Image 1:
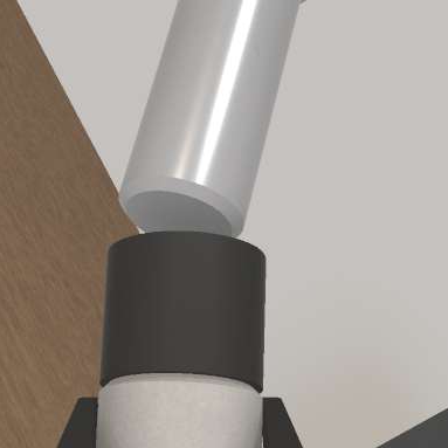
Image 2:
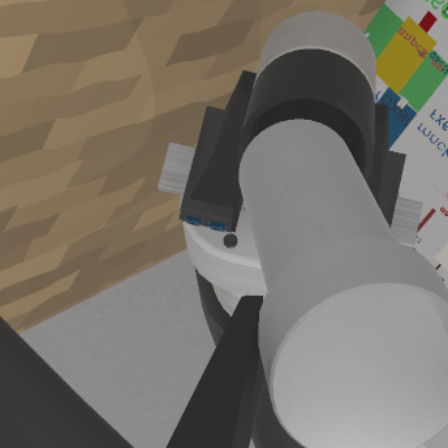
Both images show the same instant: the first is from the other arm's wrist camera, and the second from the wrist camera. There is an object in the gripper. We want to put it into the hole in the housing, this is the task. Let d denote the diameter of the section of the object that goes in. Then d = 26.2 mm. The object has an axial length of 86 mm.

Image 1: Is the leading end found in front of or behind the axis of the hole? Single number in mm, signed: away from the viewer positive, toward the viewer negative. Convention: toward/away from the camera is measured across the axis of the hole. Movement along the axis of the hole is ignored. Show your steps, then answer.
Image 1: leading end at [178, 220], hole at [186, 258]
Image 2: leading end at [295, 170], hole at [306, 155]
Let g be the gap along the axis, d the offset away from image 1's camera, and s the offset to the right in image 1
s ≈ -2.0 mm
In image 1 it looks 7.4 mm out along the axis: 0.95 g - 0.31 d = 7.4
In image 2 it looks 3.8 mm out along the axis: 0.46 g - 0.88 d + 0.06 s = 3.8
Solving: g = 7.6 mm, d = -0.5 mm
=> -0.5

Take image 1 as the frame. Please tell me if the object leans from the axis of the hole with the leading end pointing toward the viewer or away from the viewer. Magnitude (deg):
toward, 8 degrees

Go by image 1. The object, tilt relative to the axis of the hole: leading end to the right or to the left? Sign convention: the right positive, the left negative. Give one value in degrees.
-12
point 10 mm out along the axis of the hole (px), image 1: [188, 211]
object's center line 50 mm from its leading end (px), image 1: [233, 25]
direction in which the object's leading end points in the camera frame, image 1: [-0.23, 0.91, -0.35]
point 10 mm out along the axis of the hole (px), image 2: [303, 175]
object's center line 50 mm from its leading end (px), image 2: [334, 272]
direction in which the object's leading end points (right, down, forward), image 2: [-0.22, -0.45, 0.87]
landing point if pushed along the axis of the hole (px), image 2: [297, 154]
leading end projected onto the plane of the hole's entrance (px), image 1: [177, 256]
